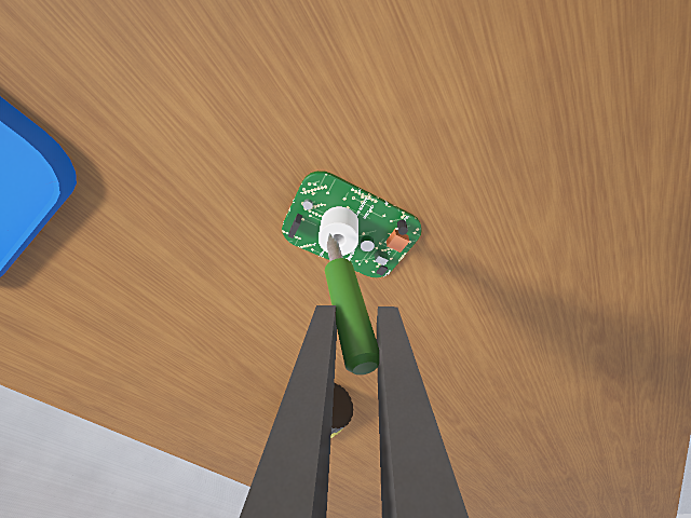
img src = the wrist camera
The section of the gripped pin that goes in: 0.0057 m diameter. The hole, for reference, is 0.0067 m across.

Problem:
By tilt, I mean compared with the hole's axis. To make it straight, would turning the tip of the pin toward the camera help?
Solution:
No
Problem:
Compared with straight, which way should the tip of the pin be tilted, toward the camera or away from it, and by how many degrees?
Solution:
Away from the camera, 3°
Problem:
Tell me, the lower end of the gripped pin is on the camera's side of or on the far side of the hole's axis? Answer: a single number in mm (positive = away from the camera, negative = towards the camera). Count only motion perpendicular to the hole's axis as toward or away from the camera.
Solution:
-8
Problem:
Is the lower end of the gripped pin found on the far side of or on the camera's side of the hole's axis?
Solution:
camera's side
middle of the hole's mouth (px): (338, 240)
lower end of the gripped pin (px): (329, 233)
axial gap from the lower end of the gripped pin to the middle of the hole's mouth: 6 mm
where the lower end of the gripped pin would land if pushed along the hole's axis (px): (330, 226)
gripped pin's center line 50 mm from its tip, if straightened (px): (318, 317)
